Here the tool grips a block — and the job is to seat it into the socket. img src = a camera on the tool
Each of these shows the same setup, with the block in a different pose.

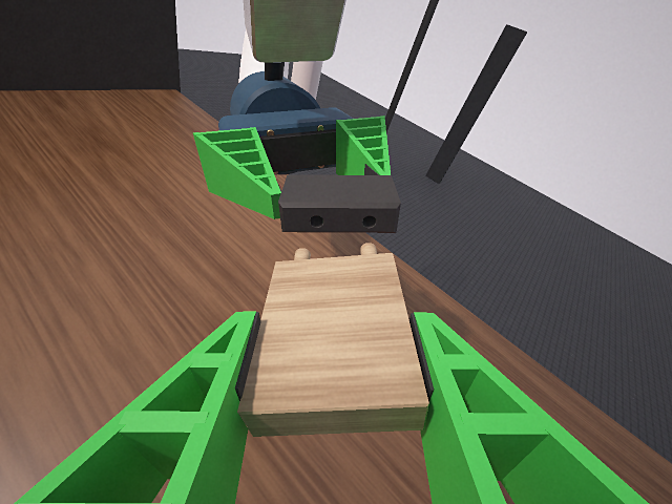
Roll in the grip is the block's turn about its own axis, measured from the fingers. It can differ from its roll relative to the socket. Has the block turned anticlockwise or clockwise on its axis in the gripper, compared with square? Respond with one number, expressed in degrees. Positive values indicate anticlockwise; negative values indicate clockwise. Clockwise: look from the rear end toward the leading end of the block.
6

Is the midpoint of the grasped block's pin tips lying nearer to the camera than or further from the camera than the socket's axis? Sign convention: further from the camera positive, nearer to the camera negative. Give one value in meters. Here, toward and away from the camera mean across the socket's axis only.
-0.0059

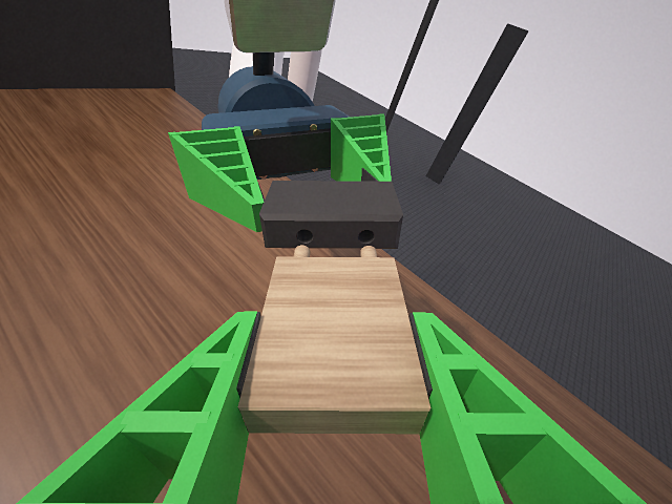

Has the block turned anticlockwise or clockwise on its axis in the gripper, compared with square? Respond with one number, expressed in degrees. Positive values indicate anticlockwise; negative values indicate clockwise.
0

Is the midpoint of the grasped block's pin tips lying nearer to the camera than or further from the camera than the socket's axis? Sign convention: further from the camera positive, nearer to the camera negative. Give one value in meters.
0.0000

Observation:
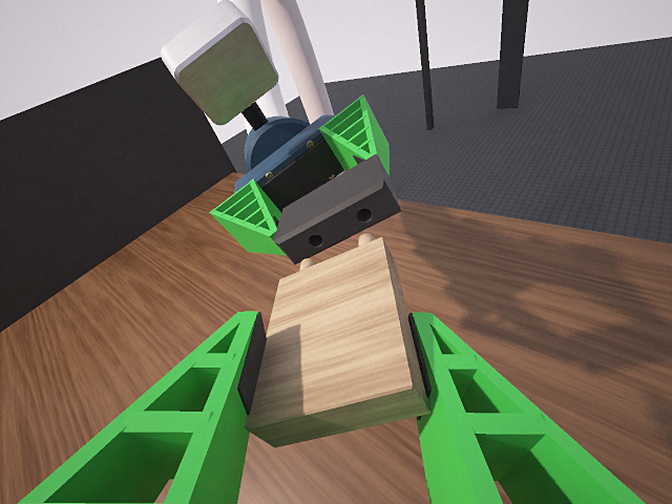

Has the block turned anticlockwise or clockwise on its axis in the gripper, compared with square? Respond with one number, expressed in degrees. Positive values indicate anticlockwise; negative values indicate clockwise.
28

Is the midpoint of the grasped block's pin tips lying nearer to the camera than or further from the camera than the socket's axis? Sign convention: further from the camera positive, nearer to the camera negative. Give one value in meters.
-0.0019

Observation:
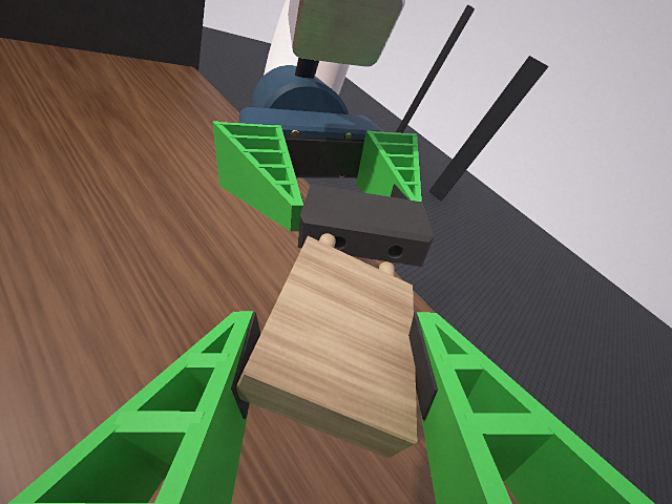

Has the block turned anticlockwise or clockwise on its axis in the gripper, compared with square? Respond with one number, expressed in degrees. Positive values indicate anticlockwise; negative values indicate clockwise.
-23

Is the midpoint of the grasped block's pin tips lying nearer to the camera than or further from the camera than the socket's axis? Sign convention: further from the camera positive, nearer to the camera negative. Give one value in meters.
-0.0067

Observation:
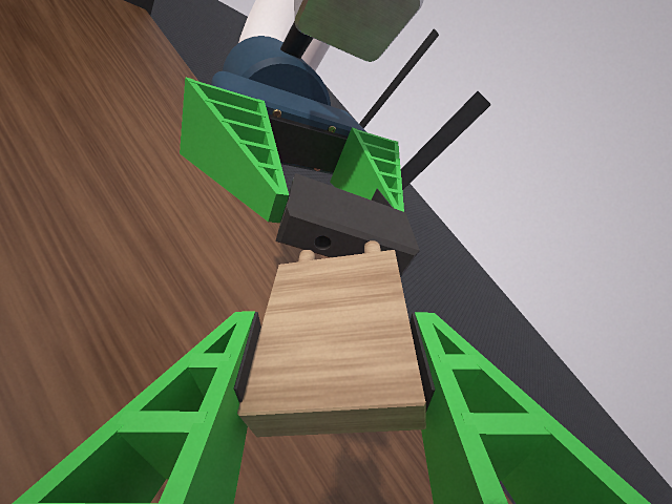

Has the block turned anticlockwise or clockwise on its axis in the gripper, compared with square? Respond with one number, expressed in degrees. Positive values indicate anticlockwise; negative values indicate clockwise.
11

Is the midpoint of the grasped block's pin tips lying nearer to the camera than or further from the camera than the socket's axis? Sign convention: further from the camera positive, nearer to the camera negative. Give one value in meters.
-0.0048

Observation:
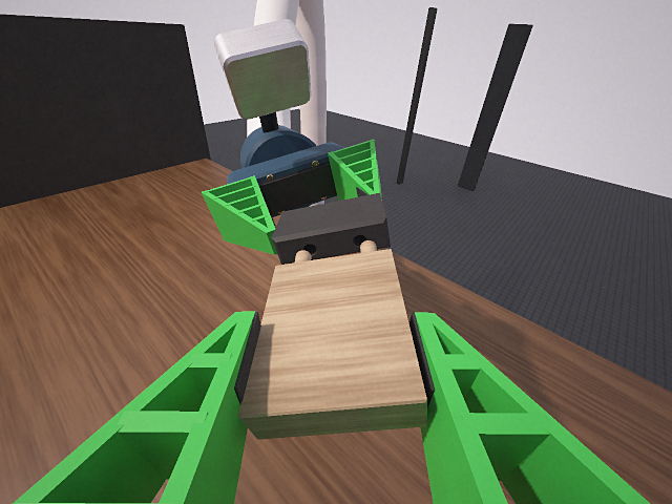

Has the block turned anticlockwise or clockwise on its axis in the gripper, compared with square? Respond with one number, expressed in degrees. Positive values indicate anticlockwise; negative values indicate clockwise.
11

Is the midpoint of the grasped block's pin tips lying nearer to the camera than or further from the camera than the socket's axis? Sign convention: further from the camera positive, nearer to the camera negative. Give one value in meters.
-0.0141

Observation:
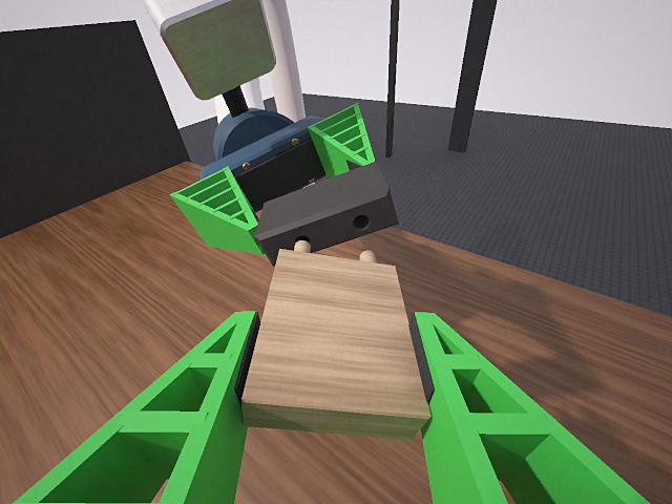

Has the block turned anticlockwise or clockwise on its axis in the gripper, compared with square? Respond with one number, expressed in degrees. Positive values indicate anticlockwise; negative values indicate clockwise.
-10

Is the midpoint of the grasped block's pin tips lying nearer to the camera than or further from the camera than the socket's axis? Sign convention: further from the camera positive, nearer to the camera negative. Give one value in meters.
0.0024

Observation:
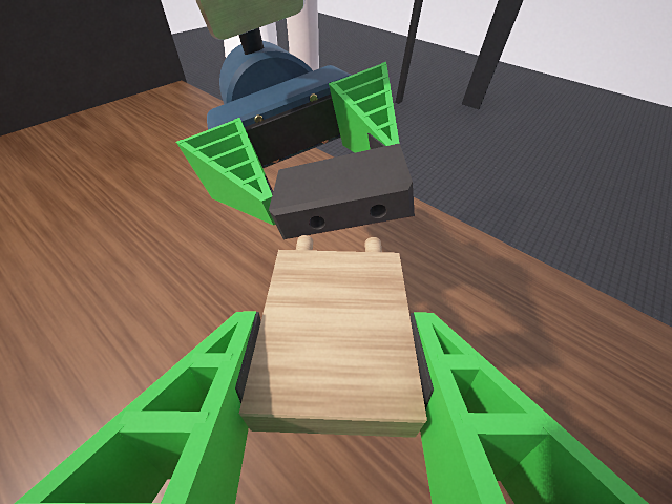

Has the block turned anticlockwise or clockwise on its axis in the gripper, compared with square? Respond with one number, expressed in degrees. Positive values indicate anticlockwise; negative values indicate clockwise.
0

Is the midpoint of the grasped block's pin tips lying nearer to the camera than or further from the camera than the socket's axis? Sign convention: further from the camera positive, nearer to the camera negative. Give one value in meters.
0.0005
